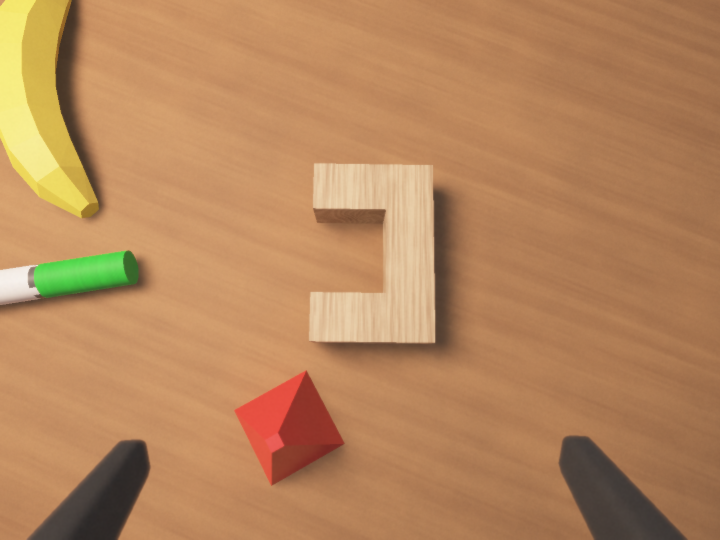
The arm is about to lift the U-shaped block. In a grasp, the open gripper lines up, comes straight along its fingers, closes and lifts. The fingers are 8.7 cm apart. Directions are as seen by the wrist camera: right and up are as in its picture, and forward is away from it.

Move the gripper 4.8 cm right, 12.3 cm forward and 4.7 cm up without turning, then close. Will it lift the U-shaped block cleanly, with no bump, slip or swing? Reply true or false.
true

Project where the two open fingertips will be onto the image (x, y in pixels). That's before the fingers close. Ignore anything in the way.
(366, 253) and (555, 252)

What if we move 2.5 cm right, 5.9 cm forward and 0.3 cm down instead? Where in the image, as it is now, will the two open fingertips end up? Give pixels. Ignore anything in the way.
(300, 398) and (563, 396)

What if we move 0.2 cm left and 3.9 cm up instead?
(136, 268) and (548, 266)

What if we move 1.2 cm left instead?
(91, 455) and (503, 451)

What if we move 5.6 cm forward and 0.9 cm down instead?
(222, 418) and (490, 415)

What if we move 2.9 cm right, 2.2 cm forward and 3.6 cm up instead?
(297, 283) and (637, 281)
